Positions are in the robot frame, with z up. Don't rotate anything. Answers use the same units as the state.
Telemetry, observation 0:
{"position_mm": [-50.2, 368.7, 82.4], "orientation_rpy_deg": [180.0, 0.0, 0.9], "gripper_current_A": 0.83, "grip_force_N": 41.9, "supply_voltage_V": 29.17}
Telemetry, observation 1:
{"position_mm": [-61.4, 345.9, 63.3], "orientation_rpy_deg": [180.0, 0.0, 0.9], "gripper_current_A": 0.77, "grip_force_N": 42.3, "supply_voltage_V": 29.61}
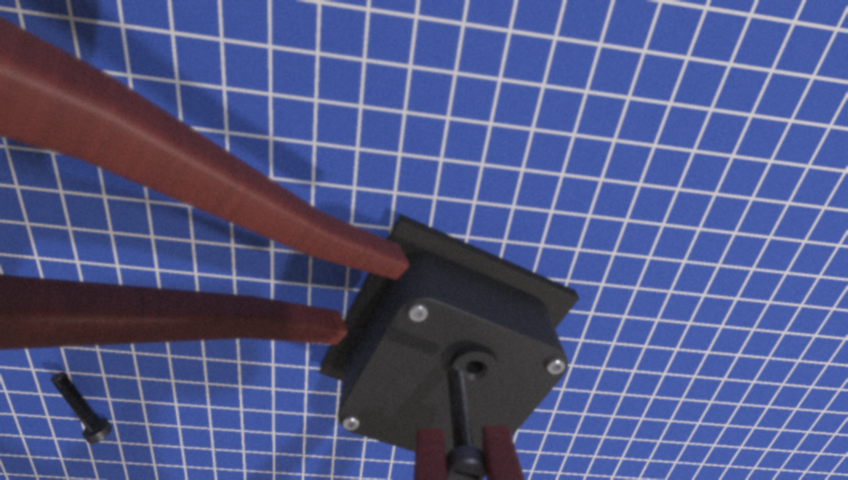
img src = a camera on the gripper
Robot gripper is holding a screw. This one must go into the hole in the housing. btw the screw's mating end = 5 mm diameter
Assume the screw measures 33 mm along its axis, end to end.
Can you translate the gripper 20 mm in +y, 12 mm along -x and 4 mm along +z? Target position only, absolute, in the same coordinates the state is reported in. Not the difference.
[-73.4, 365.9, 67.3]

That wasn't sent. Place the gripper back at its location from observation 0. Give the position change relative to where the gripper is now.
[11.2, 22.8, 19.1]

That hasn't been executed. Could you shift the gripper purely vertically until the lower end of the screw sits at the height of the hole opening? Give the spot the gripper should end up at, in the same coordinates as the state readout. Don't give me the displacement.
[-61.4, 345.9, 59.6]
